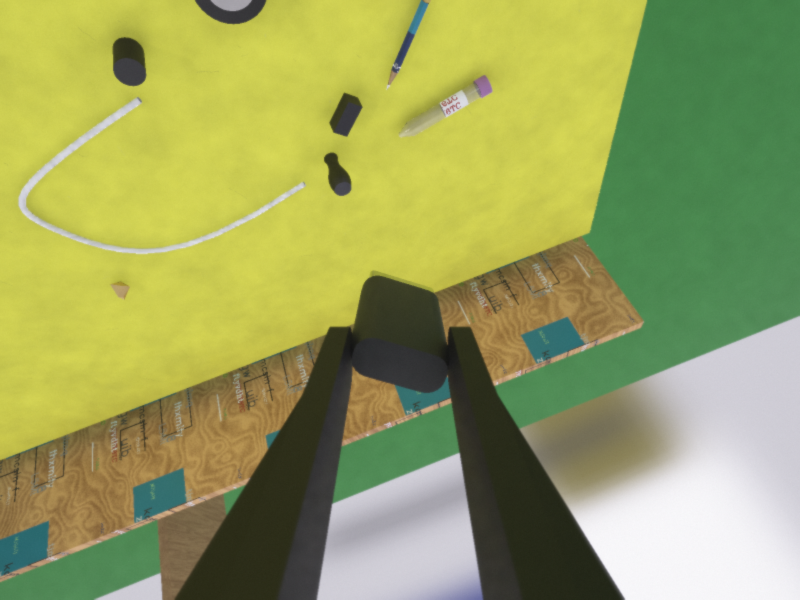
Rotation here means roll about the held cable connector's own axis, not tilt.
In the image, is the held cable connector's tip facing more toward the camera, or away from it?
Away

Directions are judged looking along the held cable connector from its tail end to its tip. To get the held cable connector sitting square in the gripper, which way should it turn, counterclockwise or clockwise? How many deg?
18° counterclockwise

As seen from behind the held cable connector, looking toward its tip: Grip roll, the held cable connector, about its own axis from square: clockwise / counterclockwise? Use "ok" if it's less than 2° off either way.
Clockwise

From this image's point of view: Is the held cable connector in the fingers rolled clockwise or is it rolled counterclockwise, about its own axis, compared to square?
Clockwise
